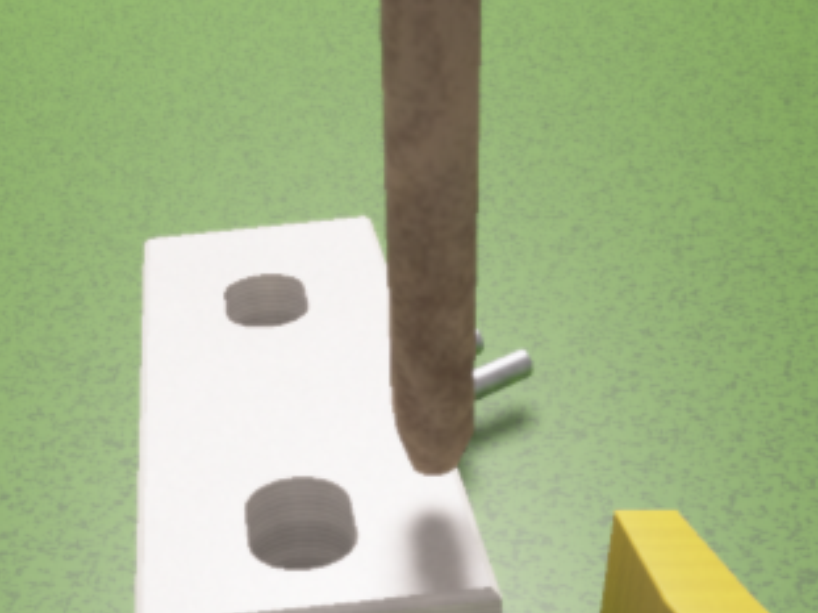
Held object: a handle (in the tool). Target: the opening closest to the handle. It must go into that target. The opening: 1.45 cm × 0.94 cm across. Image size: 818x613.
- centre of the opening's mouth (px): (300, 521)
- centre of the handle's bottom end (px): (431, 454)
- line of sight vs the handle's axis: 58.8°
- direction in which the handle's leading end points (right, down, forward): [0.08, 0.79, 0.61]
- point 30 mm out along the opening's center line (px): (272, 171)
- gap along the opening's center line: 4.4 mm
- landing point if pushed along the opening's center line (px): (431, 499)
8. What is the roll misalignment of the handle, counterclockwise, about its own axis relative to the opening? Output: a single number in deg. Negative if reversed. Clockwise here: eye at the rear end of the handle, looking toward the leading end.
-2.9
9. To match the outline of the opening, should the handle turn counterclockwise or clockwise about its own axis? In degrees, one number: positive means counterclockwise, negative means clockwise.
2.9
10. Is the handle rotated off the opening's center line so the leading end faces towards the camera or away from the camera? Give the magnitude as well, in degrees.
0.0°
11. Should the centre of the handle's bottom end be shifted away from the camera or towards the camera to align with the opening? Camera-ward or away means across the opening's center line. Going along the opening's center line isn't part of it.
towards
